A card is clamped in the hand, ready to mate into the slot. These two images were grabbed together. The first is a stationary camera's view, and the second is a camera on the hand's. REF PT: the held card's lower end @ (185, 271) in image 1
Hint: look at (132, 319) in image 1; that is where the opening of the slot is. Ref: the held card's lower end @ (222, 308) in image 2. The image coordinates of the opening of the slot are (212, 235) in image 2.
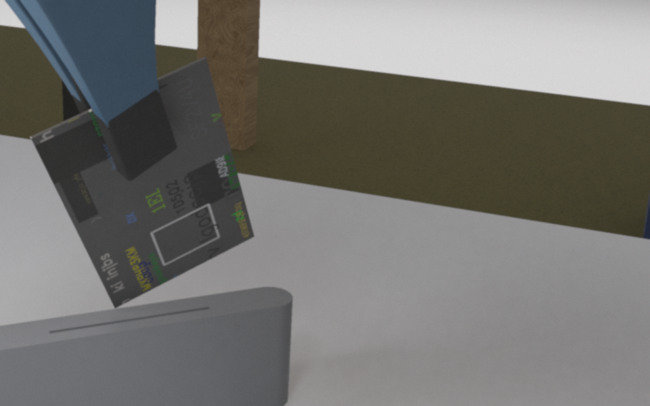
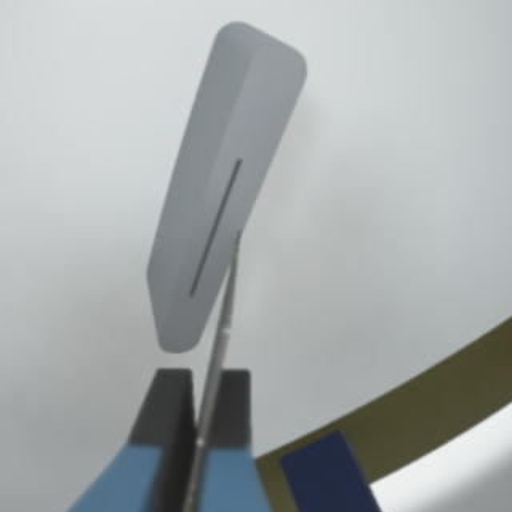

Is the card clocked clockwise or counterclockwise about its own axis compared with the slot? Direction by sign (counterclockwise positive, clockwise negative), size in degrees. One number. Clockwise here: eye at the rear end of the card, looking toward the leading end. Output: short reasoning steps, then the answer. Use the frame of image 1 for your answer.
Across its leading end, its midline runs from (118, 306) to (250, 237)
Matched to the slot, that would run from (116, 303) to (252, 240)
So it's rolled about 3° counterclockwise
=> 3
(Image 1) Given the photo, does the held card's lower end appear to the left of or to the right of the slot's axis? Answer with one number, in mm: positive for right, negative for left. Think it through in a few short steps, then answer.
Leading end at (185, 271), slot at (132, 319)
Gap along the axis ≈ 11.7 mm
Pushed straight in, it lands at (185, 302)
Its miss has a component of 53.2 px right
Scale that way ≈ 2.95 px/mm
Offset = 53.2 / 2.95 = 18.0 mm
=> 18.0
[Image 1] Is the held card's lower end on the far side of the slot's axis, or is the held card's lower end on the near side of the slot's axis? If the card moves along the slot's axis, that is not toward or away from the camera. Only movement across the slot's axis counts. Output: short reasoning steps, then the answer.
Image 1: leading end at (185, 271), slot at (132, 319)
Image 2: leading end at (222, 308), slot at (212, 235)
Let g be the gap along the axis, d the offset away from image 1's camera, and s the offset to the right in image 1
s ≈ 18.0 mm
In image 1 it looks 16.0 mm out along the axis: 0.9 g + 0.44 d - 0.01 s = 16.0
In image 2 it looks -5.8 mm across the axis (right is positive): 0.63 d - 0.77 s = -5.8
Solving: g = 11.7 mm, d = 12.8 mm
=> Far side
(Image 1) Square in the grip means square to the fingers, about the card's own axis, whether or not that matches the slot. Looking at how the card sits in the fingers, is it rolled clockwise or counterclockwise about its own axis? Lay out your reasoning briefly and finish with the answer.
Across its leading end, its midline runs from (118, 306) to (250, 237)
Square in the fingers, that would run from (126, 317) to (241, 228)
So it's rolled about 13° clockwise
=> Clockwise
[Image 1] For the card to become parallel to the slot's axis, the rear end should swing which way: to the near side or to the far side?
Far side
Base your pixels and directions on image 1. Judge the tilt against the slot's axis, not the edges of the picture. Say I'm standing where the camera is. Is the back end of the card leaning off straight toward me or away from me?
Toward
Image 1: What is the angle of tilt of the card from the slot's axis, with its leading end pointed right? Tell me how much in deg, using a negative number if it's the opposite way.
13
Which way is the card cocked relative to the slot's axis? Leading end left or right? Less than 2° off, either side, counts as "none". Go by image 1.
Right
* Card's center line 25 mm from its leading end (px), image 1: (169, 227)
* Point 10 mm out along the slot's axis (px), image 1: (131, 292)
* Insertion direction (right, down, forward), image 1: [-0.05, 0.94, 0.33]
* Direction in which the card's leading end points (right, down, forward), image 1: [0.11, 0.63, 0.77]
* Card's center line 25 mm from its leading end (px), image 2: (217, 337)
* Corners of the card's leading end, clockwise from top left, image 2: (237, 234), (240, 235), (208, 375), (206, 374)
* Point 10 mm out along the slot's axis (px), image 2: (219, 254)
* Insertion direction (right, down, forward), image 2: [-0.28, -0.67, 0.69]
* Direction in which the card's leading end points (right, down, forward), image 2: [0.00, -0.27, 0.96]
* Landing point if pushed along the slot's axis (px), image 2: (214, 285)
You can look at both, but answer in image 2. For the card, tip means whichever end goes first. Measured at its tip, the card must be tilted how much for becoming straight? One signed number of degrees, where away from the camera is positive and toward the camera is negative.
-32°
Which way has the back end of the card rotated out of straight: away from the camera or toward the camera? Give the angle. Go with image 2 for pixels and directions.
Toward the camera, 32°
